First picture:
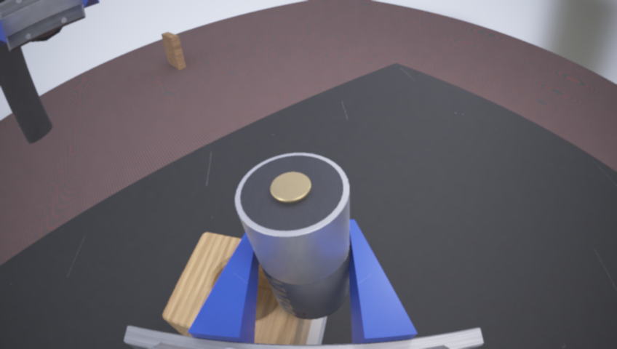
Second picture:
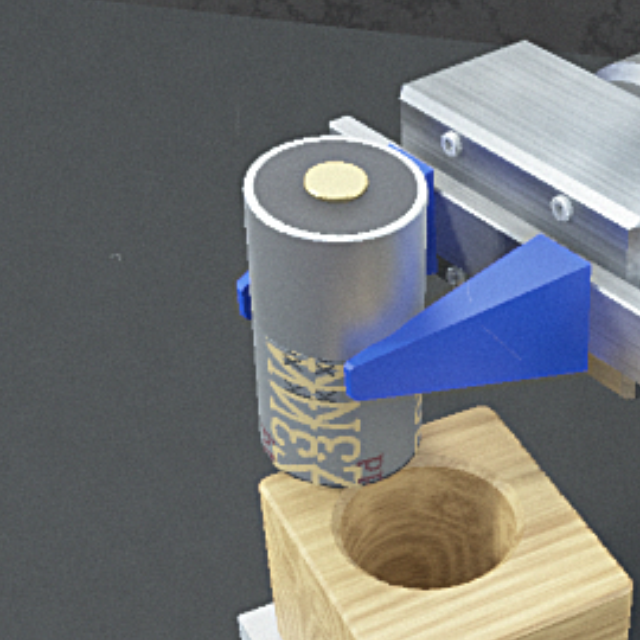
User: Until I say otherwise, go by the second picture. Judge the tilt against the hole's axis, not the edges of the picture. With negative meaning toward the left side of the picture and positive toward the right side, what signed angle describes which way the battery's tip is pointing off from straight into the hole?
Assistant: -2.2°
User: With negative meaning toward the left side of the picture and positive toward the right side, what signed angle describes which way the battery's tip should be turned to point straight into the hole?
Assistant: +2.2°
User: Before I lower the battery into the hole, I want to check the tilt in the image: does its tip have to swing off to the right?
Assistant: Yes
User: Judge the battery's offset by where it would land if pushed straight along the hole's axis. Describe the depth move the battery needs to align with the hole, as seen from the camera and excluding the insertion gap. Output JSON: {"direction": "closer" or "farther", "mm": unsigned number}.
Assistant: {"direction": "closer", "mm": 24.6}
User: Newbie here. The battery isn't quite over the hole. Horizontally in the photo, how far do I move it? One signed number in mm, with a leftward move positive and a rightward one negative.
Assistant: -16.8 mm
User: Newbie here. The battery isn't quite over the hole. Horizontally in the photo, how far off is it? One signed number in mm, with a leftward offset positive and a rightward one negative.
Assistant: +16.8 mm
